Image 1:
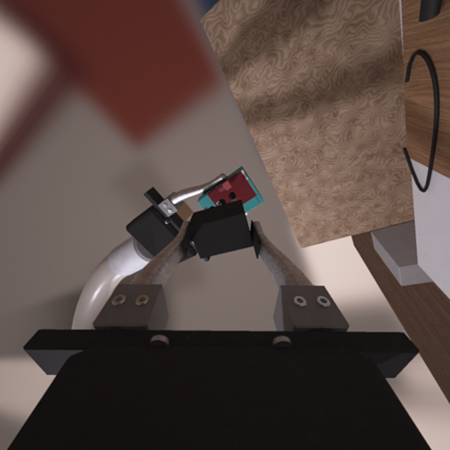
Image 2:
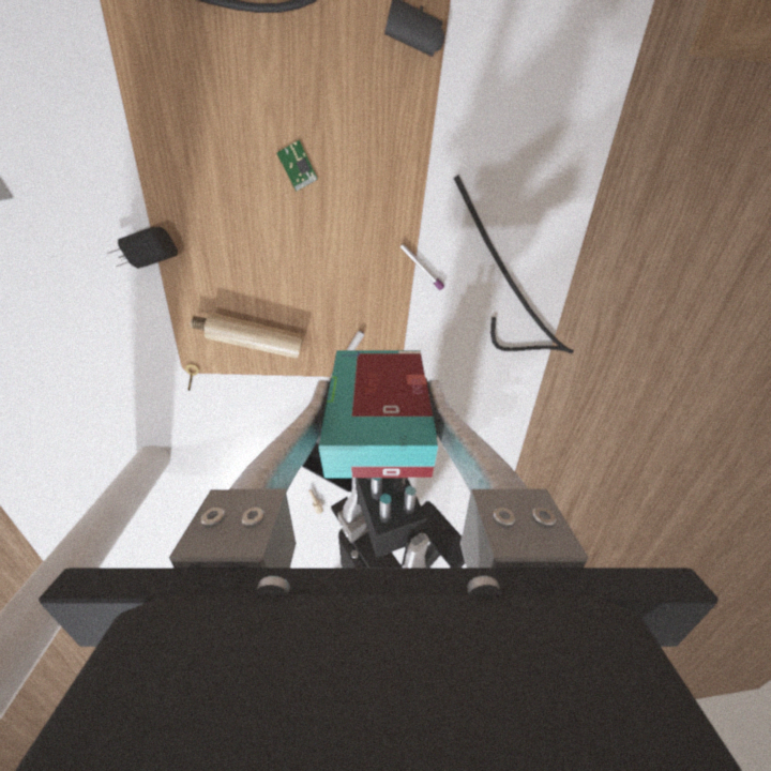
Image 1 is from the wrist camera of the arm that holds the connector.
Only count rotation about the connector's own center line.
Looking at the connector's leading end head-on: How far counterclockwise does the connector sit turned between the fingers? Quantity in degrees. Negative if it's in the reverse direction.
-17
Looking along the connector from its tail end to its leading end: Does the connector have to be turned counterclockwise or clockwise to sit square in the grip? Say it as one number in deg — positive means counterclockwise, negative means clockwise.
-17
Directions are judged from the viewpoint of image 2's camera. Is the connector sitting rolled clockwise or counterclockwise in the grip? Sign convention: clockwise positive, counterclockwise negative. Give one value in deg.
17
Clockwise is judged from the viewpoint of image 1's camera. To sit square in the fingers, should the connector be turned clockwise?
Yes
